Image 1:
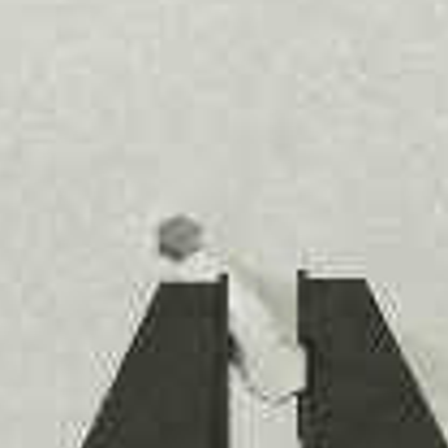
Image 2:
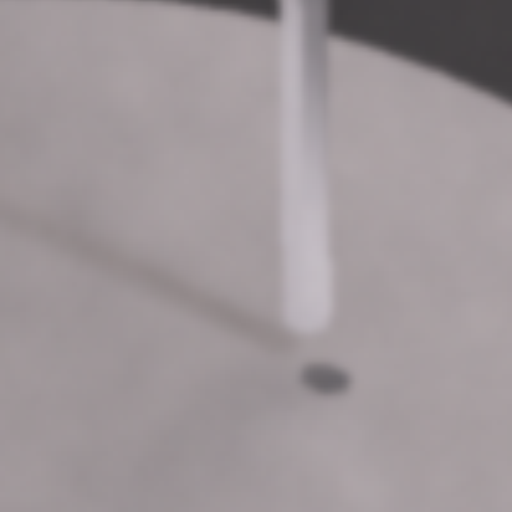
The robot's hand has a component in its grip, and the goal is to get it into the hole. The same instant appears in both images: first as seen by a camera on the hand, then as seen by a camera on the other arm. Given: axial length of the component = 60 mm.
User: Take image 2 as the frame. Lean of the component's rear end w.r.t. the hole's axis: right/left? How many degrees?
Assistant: left, 6°
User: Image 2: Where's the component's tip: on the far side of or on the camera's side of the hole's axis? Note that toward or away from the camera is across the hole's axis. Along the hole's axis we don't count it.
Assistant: far side
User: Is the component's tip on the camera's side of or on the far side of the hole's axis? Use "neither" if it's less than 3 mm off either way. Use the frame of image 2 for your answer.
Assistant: neither
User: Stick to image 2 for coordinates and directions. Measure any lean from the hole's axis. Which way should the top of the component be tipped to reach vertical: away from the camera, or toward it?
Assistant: away
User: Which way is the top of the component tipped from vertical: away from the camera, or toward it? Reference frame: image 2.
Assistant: toward
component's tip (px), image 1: (202, 272)
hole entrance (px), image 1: (179, 239)
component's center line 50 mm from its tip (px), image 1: (260, 349)
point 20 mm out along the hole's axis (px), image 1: (170, 295)
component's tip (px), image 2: (306, 319)
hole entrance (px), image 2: (324, 378)
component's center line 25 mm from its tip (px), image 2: (304, 50)
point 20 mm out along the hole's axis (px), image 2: (352, 149)
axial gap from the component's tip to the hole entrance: 3.5 mm
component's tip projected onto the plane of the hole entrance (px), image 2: (301, 358)
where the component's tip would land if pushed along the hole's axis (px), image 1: (203, 263)
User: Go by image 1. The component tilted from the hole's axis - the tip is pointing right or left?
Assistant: left
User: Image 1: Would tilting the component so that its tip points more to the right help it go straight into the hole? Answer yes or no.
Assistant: yes
